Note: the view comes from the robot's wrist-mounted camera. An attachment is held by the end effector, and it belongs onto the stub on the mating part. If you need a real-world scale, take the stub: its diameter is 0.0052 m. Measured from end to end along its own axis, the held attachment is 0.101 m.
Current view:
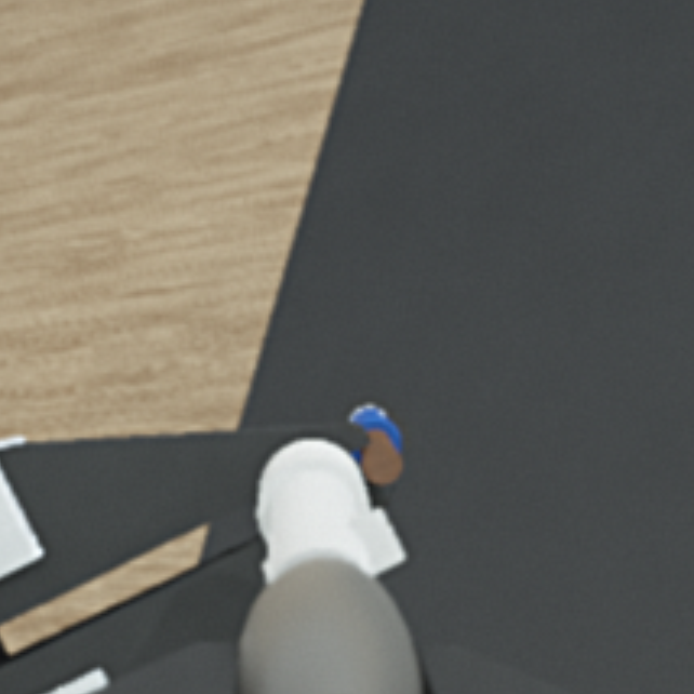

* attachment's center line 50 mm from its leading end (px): [319, 578]
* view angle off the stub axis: 3.3 degrees
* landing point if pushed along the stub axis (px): [311, 490]
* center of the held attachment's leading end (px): [311, 491]
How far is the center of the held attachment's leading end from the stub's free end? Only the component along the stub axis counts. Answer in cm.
Can't tell exactly when looking along the axis: roughly 0.00 to 0.90 cm. A side view would help.
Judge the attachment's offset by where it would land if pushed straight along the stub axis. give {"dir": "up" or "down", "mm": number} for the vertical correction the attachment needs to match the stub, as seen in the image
{"dir": "up", "mm": 3.4}
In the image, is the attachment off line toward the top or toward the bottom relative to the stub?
Toward the bottom
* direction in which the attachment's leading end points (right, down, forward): [0.02, -0.19, 0.98]
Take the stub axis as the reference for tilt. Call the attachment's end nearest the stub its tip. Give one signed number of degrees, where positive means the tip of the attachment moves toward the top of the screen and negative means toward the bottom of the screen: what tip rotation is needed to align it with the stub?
-5.5
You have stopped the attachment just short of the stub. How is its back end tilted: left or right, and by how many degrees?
Right, 2.5°
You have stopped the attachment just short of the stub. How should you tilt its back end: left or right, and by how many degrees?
Left, 2.5°
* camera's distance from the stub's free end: 19.3 cm
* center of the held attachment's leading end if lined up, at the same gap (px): [382, 464]
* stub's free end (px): [382, 464]
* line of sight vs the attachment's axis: 9.7 degrees
